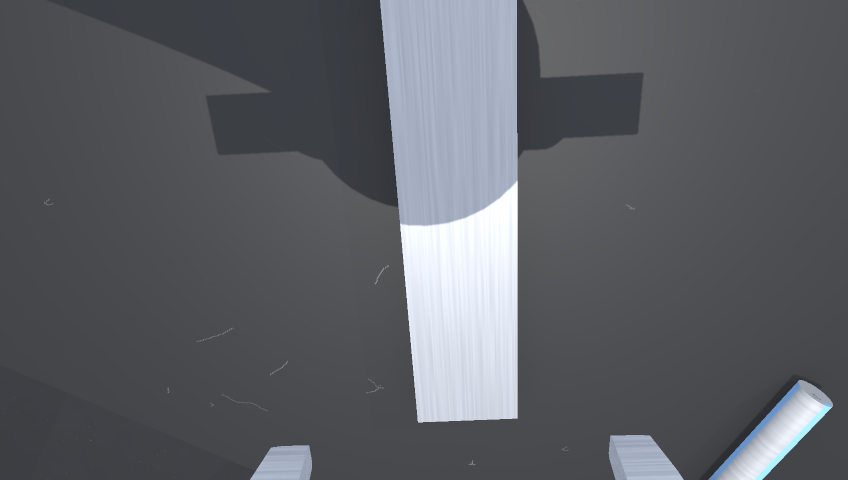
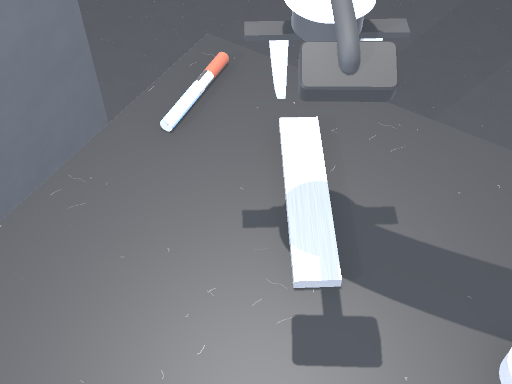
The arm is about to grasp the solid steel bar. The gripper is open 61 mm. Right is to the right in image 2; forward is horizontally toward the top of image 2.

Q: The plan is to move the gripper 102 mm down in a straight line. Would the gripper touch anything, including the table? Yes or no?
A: No
